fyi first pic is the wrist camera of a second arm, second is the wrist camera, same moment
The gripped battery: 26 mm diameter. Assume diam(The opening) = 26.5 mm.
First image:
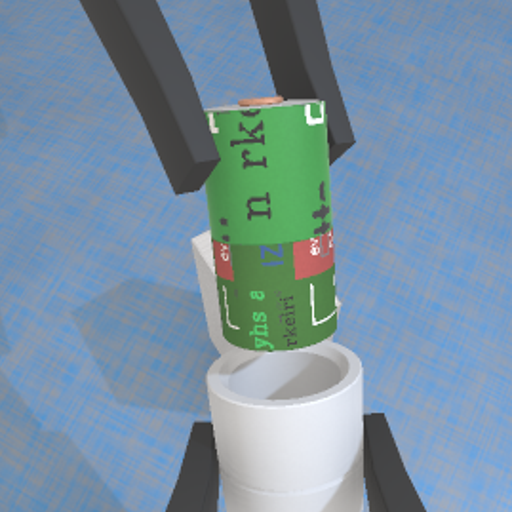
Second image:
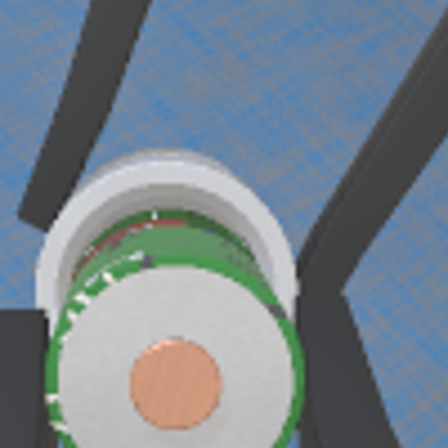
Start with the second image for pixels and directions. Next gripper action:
It's lined up and straight, so guide it straight in.
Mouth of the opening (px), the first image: (283, 367)
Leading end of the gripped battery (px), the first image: (280, 328)
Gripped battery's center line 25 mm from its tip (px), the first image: (270, 220)
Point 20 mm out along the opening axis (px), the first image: (277, 286)
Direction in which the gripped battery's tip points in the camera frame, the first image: [0.08, 0.87, 0.49]
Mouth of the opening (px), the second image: (166, 293)
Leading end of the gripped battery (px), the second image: (167, 305)
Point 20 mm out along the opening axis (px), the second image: (168, 316)
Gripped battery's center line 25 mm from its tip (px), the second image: (170, 339)
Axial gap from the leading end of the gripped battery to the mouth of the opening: 9.9 mm
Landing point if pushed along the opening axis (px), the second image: (166, 294)
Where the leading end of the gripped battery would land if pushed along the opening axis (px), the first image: (283, 367)

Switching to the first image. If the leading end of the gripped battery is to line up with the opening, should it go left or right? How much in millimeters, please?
Right, 0.1 mm
